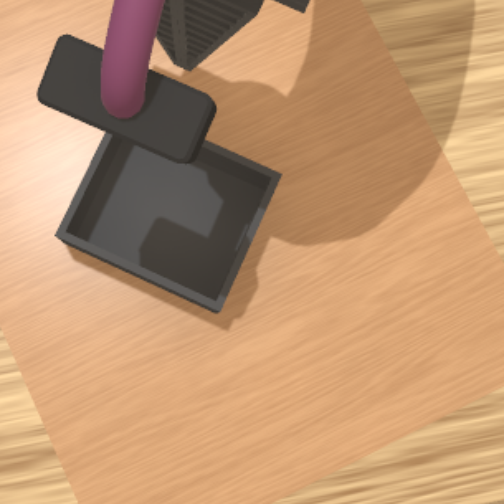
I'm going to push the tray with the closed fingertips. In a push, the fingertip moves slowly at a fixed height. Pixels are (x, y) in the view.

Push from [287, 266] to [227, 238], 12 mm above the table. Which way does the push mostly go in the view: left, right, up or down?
left

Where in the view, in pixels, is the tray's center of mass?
[169, 211]

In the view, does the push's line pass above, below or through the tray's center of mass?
Through it

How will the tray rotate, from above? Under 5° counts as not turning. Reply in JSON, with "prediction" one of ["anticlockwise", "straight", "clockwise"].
{"prediction": "straight"}
